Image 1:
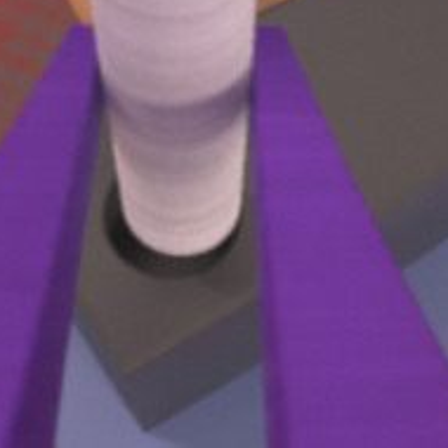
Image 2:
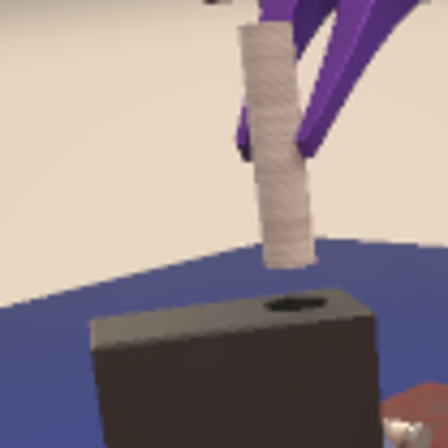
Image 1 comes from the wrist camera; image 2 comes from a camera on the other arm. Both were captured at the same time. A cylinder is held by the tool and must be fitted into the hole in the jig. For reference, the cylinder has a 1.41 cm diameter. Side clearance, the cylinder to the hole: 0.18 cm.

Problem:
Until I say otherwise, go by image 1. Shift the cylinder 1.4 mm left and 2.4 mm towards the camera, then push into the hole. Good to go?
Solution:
Not yet. That move goes the wrong way. Shift the cylinder 1.4 mm left and 2.4 mm away from the camera. Then slide it straight in.
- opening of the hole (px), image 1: (171, 211)
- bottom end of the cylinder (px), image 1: (181, 200)
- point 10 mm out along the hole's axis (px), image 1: (168, 185)
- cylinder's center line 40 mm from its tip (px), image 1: (175, 43)
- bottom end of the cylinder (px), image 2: (290, 263)
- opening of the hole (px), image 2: (296, 303)
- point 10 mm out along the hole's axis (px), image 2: (293, 267)
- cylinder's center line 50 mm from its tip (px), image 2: (270, 81)
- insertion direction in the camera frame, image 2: [0.09, 0.95, 0.29]
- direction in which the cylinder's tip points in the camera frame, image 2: [0.10, 0.94, 0.31]
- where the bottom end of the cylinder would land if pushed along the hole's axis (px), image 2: (293, 301)
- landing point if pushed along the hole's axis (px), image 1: (183, 228)
